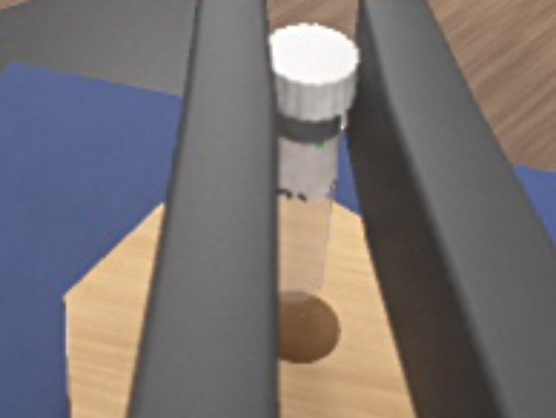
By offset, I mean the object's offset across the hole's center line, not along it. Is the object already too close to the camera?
No
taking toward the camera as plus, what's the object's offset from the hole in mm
-0.8 mm
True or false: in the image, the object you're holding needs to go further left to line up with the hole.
False
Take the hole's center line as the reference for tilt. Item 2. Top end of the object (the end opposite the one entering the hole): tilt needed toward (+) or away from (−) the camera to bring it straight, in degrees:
1.6°
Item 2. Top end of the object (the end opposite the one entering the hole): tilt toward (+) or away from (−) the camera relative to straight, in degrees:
-1.6°
